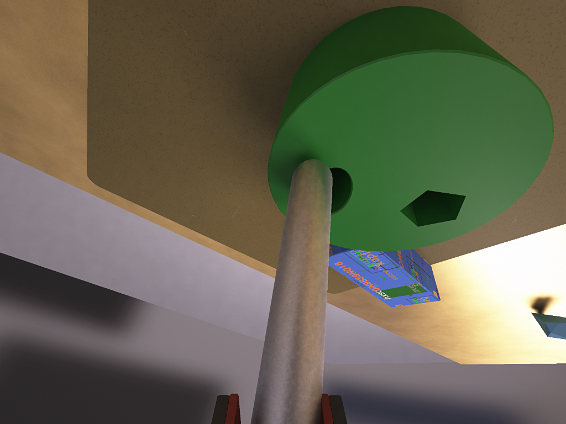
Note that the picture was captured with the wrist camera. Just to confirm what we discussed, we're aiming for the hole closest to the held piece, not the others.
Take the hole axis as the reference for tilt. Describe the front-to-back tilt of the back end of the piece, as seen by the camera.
Leaning away from the camera
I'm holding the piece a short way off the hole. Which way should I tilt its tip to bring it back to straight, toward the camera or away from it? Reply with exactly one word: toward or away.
away
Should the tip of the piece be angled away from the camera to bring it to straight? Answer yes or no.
yes
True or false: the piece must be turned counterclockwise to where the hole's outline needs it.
False
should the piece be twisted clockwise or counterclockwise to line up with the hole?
clockwise
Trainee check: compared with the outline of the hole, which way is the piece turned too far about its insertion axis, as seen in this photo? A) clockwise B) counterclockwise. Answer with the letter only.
B
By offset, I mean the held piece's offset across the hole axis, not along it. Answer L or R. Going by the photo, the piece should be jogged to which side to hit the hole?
R
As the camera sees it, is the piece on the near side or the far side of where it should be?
the near side
